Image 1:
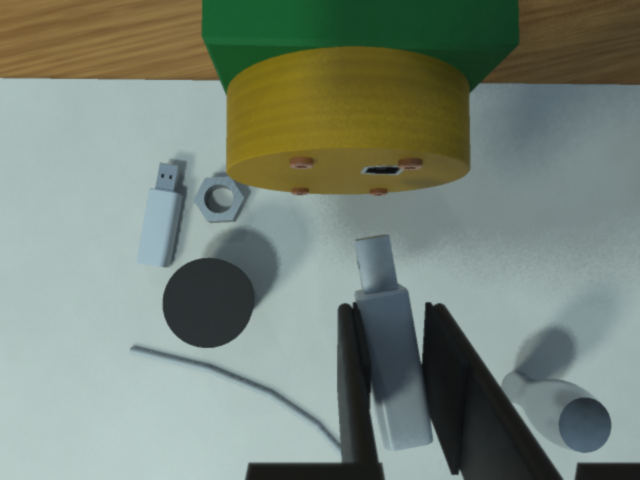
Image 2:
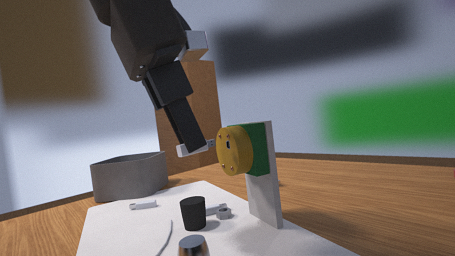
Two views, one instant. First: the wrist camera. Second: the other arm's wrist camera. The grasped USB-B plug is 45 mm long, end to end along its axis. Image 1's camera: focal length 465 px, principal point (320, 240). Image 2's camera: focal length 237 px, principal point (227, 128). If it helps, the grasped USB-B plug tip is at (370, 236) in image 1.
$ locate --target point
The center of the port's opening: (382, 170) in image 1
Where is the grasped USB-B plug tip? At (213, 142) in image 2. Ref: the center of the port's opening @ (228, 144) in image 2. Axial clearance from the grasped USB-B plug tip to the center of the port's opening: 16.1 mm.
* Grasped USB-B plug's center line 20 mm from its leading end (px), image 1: (385, 325)
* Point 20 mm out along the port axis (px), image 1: (383, 254)
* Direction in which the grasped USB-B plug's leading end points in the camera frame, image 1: [-0.17, -0.98, -0.02]
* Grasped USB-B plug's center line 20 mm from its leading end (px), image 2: (199, 146)
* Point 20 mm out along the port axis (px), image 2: (212, 147)
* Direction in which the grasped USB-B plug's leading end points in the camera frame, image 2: [0.79, -0.18, 0.59]
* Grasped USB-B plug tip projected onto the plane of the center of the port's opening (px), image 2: (226, 140)
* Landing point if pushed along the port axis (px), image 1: (369, 165)
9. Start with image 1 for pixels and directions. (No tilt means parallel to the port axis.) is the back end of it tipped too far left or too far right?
right
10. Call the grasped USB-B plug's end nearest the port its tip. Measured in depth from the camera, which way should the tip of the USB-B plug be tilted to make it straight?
Away from the camera
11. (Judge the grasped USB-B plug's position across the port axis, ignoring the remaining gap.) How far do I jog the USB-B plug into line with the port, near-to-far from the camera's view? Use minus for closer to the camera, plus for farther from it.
+5.8 mm
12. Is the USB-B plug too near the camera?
Yes
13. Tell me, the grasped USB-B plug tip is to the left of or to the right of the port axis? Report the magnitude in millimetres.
2.9 mm left
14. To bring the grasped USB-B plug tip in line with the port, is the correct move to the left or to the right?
Right
